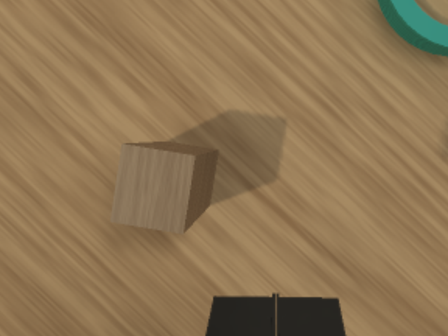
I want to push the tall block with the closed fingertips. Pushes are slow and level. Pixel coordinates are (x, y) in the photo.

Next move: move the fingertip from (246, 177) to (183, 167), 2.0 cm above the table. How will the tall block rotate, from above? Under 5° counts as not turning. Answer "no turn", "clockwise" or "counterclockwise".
counterclockwise
